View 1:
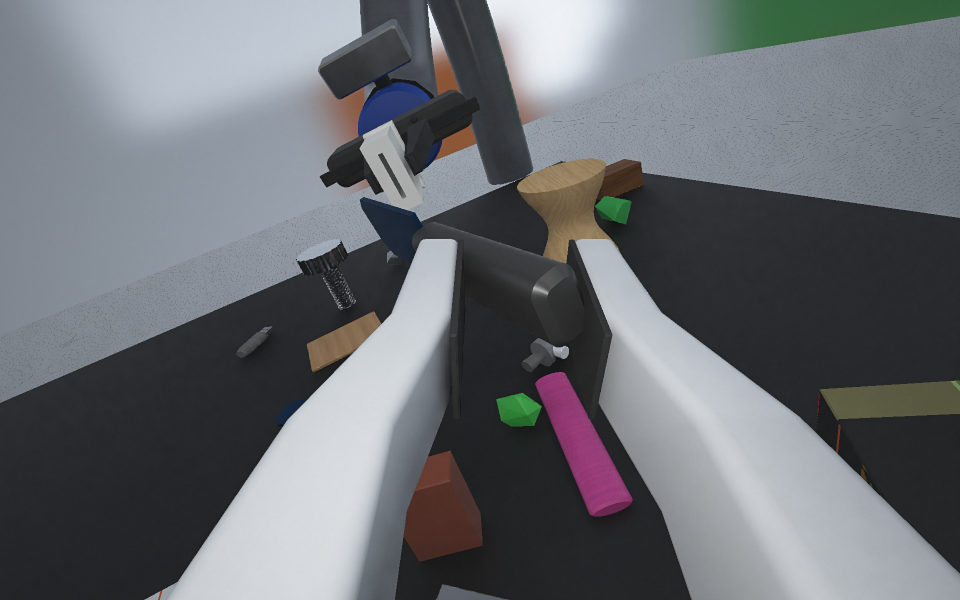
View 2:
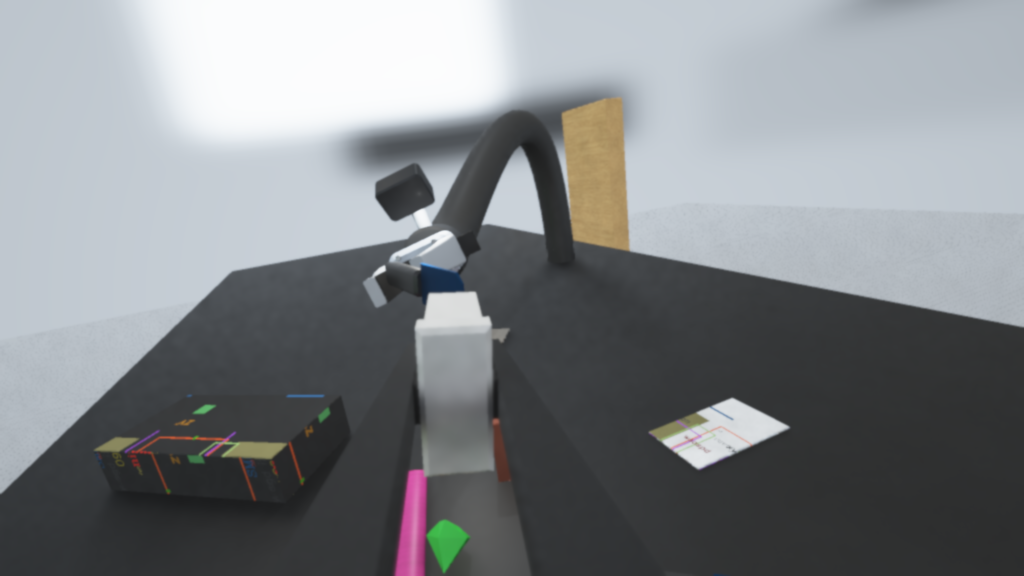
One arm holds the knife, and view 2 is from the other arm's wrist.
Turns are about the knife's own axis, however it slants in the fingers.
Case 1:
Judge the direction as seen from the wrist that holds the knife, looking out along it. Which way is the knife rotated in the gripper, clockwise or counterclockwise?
counterclockwise
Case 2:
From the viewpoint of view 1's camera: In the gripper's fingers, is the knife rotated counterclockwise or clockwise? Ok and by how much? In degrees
counterclockwise, 28 degrees
